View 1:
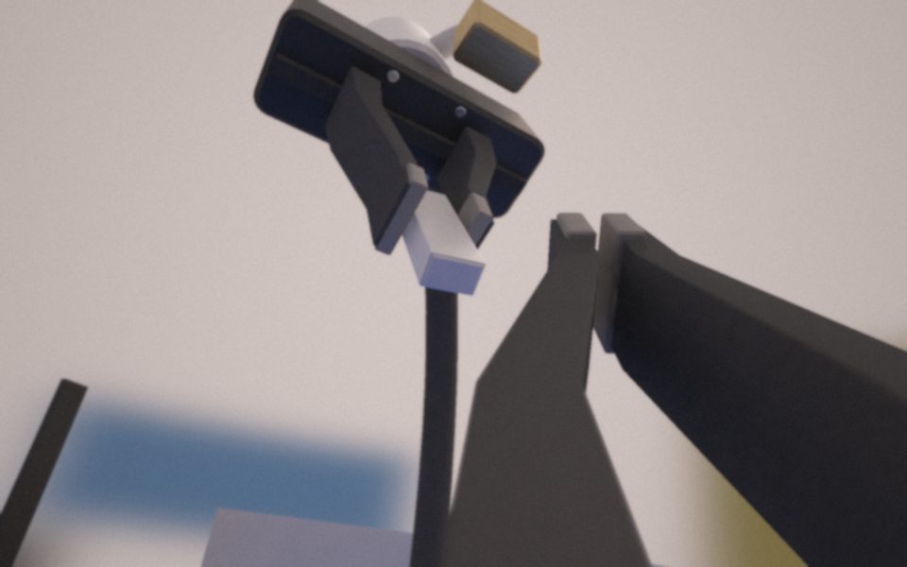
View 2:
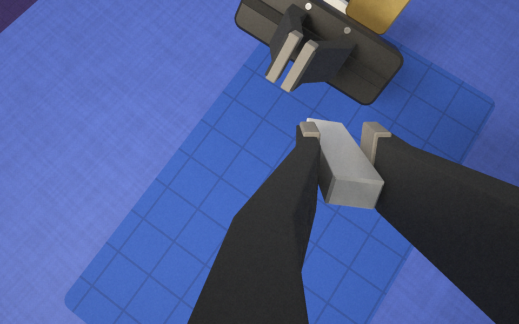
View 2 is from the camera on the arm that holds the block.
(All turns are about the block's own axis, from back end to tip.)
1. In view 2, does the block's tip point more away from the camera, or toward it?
Away
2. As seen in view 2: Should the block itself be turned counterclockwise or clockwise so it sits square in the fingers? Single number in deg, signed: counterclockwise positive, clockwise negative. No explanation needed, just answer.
10
